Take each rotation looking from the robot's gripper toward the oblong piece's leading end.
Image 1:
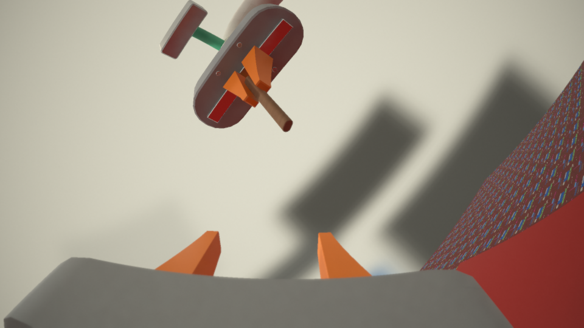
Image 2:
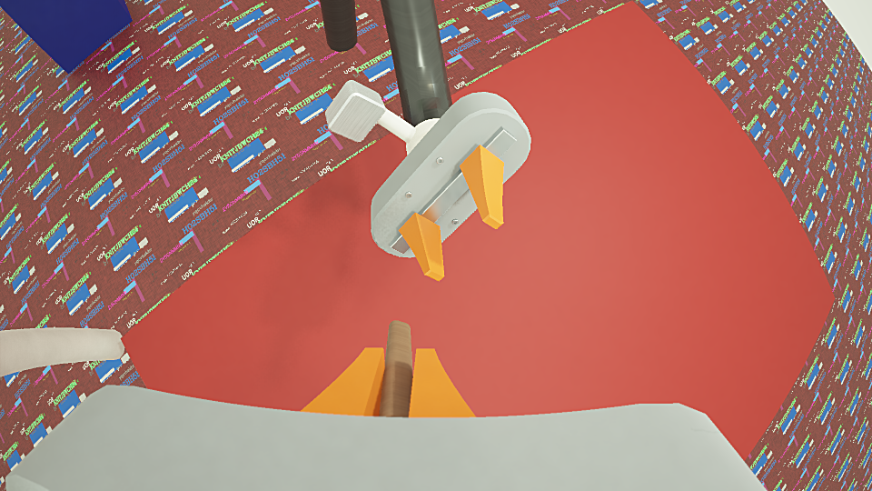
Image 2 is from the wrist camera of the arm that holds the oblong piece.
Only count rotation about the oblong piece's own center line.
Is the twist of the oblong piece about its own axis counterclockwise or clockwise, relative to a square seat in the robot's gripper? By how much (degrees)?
clockwise, 18°
